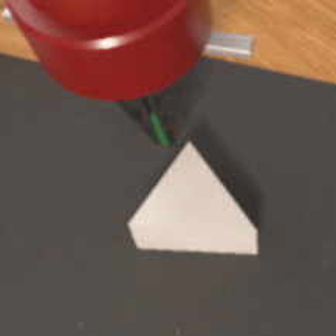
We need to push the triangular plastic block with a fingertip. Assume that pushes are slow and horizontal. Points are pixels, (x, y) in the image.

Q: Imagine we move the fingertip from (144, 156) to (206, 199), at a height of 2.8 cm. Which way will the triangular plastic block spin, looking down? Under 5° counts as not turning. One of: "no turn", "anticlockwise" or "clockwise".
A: clockwise
